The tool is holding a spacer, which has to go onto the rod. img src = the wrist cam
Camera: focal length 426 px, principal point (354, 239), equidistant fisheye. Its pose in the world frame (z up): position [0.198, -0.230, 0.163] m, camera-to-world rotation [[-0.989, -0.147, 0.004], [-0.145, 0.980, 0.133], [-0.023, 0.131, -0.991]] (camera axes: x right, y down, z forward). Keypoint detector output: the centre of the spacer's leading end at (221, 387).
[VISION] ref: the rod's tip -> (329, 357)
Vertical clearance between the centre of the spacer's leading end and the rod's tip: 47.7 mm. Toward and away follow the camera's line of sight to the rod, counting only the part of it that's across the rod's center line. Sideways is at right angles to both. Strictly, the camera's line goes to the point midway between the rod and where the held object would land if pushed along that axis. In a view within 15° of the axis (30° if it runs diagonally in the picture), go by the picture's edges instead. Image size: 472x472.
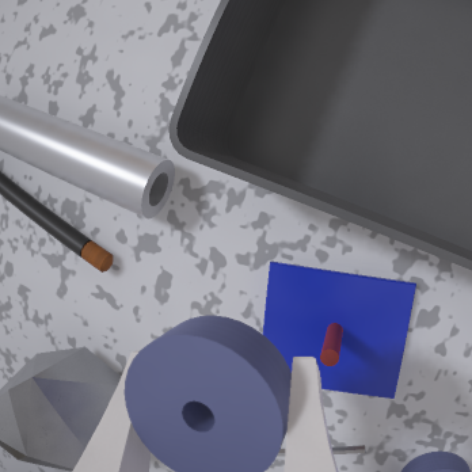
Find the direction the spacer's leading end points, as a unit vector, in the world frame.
[-0.04, 0.03, -1.00]
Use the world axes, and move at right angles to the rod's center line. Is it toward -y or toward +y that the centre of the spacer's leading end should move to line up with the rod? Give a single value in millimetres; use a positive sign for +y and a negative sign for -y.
+8.8
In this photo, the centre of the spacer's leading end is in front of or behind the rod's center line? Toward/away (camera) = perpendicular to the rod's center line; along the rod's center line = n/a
in front
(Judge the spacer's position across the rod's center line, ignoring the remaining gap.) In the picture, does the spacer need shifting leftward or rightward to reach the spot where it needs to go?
It needs shifting rightward.
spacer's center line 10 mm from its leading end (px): (205, 407)
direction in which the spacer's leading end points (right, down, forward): [0.05, -0.10, 0.99]
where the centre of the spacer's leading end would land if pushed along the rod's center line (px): (266, 322)
